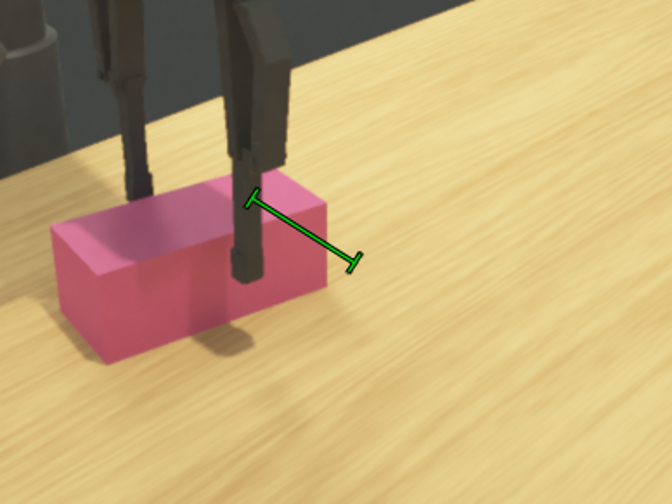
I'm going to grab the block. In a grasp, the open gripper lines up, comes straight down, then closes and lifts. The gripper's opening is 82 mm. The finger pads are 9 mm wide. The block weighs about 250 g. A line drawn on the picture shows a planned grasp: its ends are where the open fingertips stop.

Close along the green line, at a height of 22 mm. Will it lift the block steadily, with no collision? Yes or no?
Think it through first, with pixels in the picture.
Open fingertips: (252, 198) and (354, 262)
Way in: clear.
The fingers overlap it by 24 mm from their tips.
Width at the pads: 52 mm
Once gripped, the pads press on it head-on.
Weight: about 250 g
Center of mass: (192, 257), 57 mm horizontally from the middle of where it's gripped
The pads can hold that.
Answer: Yes
